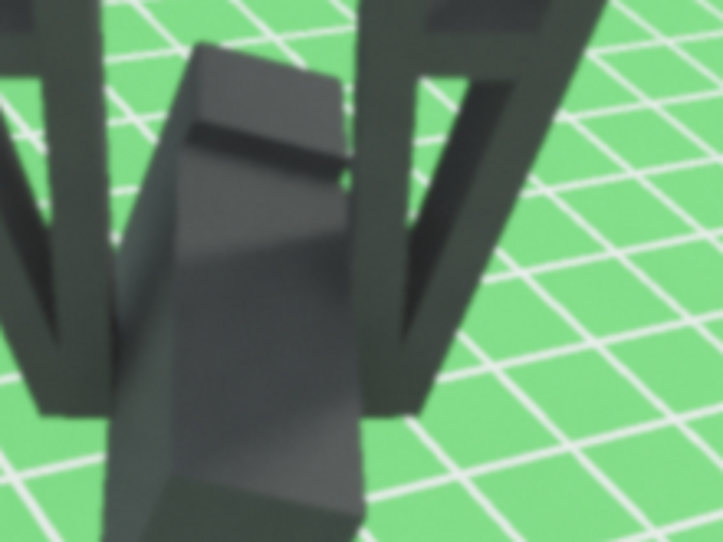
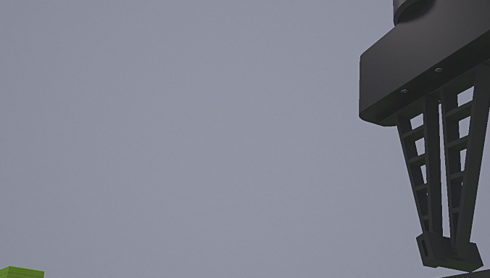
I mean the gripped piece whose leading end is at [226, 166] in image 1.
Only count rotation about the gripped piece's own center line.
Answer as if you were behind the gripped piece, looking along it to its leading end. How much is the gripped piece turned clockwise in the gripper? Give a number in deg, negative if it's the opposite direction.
18
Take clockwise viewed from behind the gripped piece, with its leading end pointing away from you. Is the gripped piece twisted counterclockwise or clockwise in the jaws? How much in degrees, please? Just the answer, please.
Clockwise, 18°
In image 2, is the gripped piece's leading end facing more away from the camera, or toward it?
Toward
